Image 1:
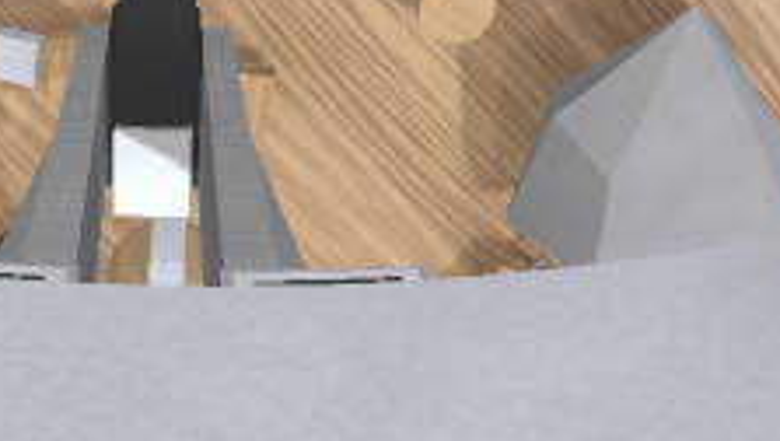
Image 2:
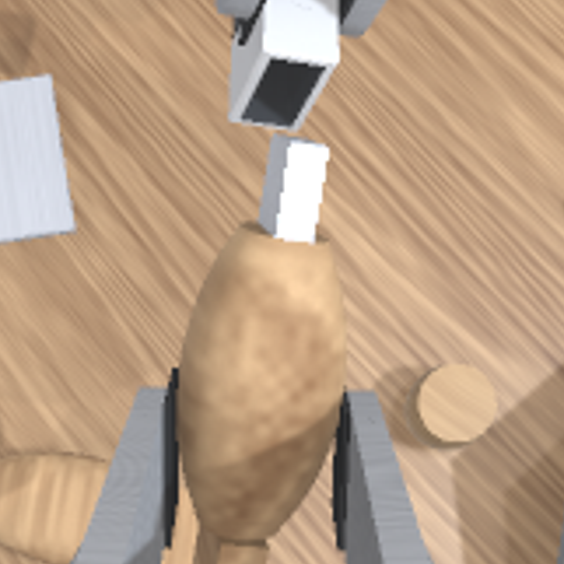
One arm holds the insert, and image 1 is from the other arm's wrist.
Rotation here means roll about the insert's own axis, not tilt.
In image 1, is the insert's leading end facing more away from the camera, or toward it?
Toward
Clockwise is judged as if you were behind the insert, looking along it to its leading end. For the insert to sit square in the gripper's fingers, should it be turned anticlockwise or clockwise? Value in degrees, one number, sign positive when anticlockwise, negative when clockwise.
10
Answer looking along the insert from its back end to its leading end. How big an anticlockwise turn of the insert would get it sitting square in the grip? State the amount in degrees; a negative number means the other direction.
10
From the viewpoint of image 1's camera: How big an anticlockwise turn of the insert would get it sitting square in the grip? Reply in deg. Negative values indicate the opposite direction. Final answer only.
-10
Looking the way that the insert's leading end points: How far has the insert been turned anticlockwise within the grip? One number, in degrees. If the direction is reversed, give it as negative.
-10
